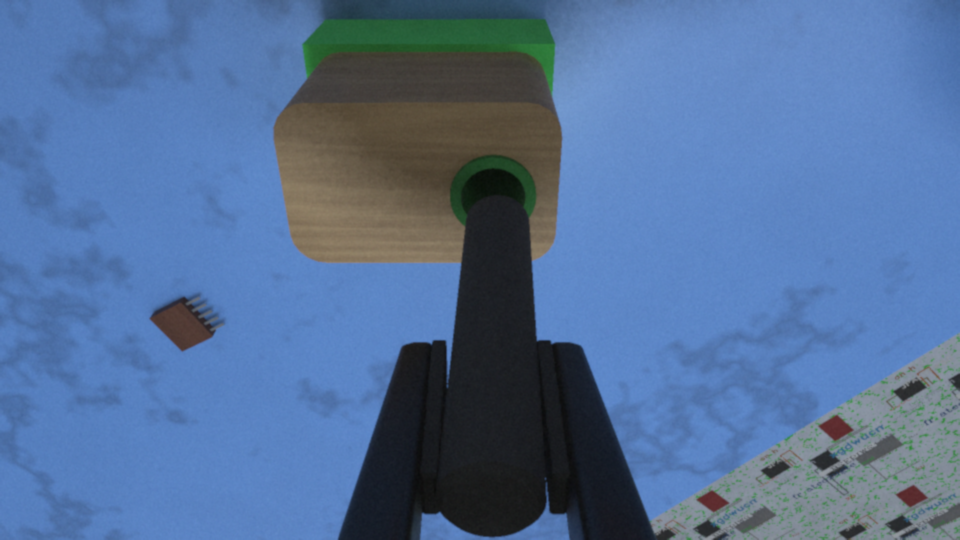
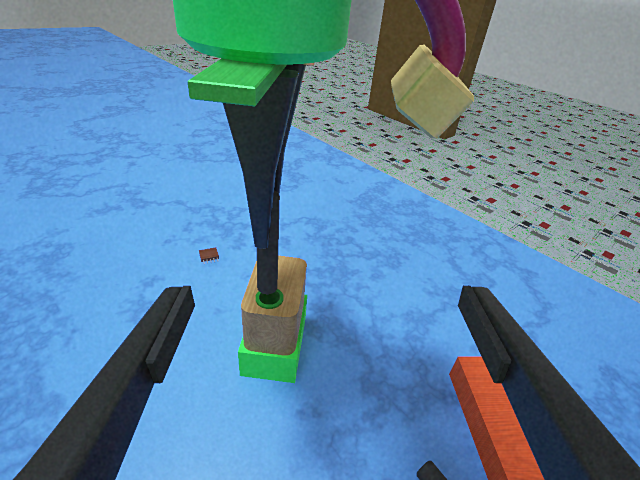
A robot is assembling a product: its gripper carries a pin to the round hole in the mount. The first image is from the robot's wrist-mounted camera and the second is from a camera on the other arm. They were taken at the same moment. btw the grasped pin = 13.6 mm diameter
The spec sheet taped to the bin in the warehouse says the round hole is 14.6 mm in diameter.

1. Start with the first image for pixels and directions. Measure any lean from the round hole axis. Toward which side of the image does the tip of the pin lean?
Right
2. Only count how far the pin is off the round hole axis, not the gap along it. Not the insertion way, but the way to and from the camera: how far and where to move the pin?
1 mm closer to the camera
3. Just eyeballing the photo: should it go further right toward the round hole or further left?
It should go further left.
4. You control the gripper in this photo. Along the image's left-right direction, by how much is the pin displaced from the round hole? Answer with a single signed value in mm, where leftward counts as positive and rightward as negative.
-1 mm
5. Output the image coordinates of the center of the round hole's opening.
(493, 198)
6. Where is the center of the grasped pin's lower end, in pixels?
(497, 222)
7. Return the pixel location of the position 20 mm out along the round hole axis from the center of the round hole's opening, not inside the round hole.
(494, 242)
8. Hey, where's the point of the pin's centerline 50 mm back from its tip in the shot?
(493, 381)
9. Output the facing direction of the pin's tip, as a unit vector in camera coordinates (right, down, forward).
[0.03, -0.52, 0.85]
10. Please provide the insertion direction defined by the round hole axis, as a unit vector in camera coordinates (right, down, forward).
[0.00, -0.52, 0.85]
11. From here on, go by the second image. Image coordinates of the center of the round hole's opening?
(269, 296)
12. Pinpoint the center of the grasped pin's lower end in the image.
(267, 288)
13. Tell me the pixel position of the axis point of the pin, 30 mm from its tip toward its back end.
(267, 253)
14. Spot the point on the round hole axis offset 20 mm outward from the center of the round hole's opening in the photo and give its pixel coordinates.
(269, 275)
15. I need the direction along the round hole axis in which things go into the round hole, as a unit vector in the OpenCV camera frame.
[-0.08, 0.80, 0.60]
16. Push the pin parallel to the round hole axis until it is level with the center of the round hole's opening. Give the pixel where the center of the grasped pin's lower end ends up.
(267, 297)
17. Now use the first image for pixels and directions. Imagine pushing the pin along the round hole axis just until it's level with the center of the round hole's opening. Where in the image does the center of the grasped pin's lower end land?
(496, 203)
